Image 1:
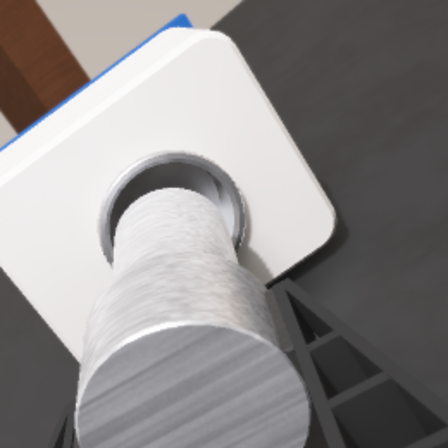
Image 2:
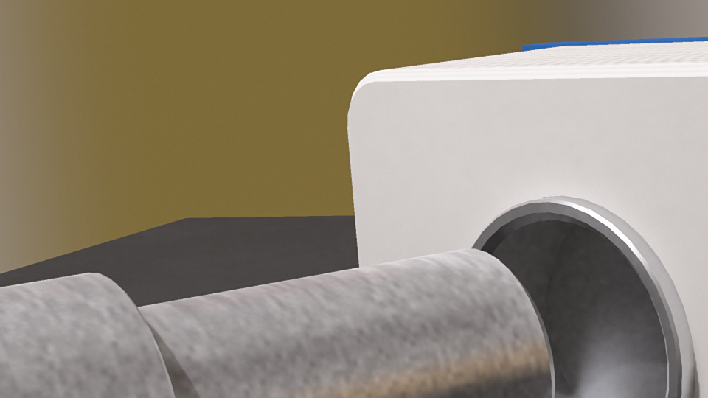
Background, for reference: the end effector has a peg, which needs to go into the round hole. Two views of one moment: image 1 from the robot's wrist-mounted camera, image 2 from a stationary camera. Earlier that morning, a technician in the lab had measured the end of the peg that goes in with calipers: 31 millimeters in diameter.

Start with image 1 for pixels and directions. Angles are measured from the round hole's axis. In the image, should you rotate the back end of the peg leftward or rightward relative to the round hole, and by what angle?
Rightward, 9°

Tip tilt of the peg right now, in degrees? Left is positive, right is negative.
-9°

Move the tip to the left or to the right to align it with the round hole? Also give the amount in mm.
right, 2.5 mm

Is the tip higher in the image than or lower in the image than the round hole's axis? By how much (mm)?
lower, 1.0 mm

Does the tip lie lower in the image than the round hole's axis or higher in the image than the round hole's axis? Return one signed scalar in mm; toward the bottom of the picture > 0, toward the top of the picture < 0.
1.0

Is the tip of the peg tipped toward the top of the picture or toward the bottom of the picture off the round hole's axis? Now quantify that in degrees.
up, 6°
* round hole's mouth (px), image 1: (173, 226)
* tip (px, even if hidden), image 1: (171, 239)
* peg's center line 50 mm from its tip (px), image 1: (181, 328)
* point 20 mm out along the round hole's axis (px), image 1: (188, 246)
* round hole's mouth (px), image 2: (559, 349)
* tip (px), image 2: (495, 357)
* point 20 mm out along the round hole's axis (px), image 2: (456, 380)
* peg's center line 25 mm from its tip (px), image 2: (337, 392)
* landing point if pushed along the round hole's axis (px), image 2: (545, 343)
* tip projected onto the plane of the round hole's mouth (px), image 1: (164, 230)
